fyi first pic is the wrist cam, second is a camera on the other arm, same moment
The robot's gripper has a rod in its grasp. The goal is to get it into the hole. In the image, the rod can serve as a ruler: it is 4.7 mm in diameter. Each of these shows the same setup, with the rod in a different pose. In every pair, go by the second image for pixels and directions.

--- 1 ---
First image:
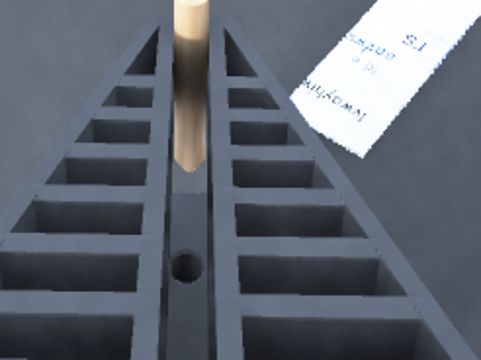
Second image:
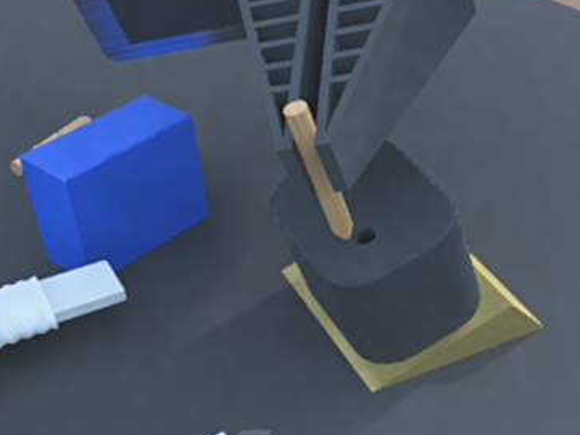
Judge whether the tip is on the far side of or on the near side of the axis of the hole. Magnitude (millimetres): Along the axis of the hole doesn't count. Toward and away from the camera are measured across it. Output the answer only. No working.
near side, 9.7 mm

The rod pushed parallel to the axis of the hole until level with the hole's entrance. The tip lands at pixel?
[359, 267]

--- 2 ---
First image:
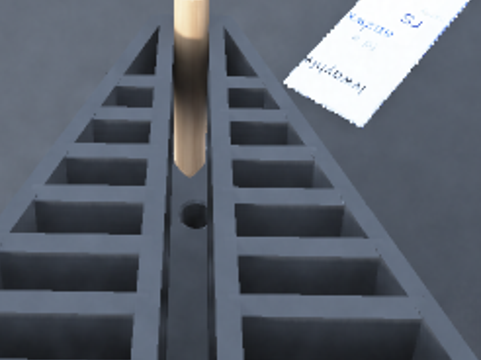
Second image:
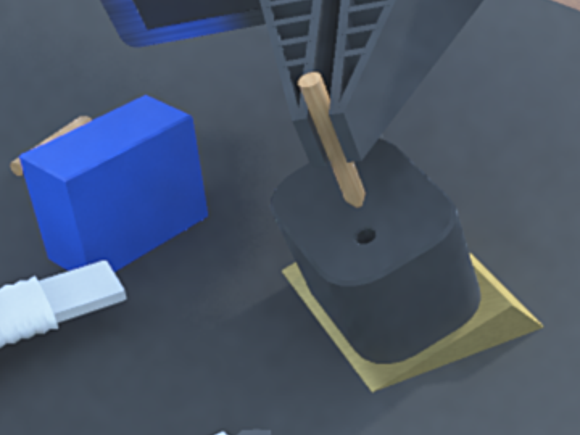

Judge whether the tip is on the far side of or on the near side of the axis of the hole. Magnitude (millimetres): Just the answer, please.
near side, 0.4 mm

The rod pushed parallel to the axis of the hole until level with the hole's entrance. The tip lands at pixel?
[370, 234]

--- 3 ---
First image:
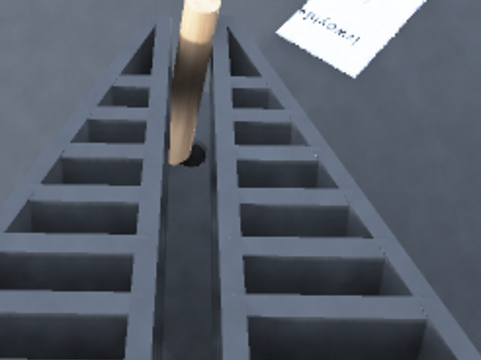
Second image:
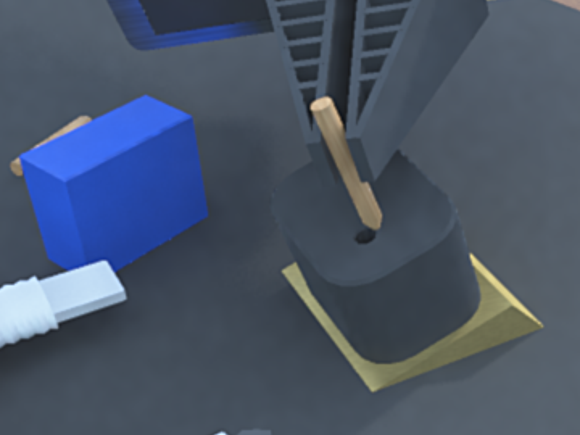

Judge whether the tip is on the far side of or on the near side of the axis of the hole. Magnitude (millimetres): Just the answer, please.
far side, 0.9 mm

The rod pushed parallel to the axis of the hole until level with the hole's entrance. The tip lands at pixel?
[376, 228]
